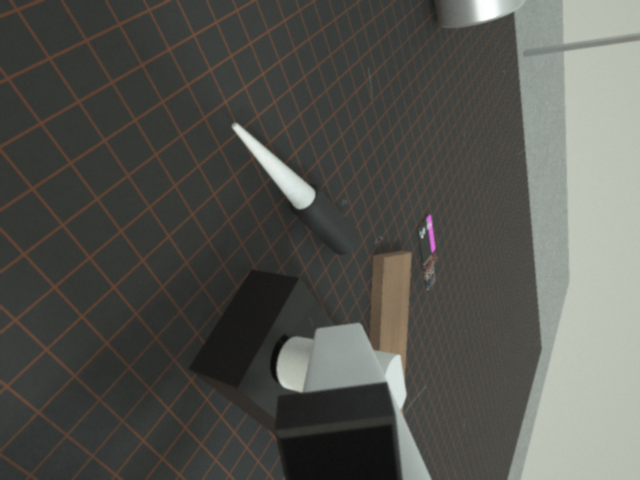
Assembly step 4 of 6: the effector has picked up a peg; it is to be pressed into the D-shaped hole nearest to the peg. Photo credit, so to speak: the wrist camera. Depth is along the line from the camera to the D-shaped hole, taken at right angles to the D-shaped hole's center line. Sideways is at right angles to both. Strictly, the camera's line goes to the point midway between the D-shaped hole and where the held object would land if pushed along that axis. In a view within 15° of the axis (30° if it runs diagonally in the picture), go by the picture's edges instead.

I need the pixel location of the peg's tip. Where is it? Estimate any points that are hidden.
(293,362)

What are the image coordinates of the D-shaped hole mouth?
(287,357)

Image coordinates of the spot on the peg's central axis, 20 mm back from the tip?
(338,372)

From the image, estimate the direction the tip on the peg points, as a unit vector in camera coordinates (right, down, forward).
[-0.82, -0.02, 0.57]

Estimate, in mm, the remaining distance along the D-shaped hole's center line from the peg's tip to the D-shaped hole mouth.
1 mm

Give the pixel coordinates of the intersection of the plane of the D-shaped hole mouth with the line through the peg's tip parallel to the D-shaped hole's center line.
(291,361)

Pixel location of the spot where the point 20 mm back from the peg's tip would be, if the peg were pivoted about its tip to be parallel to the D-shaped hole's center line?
(338,376)

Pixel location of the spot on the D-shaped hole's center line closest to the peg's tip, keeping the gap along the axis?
(289,357)

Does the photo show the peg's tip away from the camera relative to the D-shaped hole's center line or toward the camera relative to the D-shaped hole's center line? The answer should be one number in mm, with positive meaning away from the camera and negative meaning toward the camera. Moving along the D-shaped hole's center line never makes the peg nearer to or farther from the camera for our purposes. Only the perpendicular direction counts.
3

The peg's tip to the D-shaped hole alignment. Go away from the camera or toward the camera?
toward

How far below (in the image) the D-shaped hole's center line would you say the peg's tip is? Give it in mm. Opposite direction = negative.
1

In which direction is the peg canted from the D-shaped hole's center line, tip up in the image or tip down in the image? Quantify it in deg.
down, 4 degrees

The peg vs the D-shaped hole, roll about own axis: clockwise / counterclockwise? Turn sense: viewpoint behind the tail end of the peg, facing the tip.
clockwise

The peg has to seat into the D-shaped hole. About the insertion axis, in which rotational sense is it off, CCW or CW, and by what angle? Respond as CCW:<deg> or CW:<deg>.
CW:29
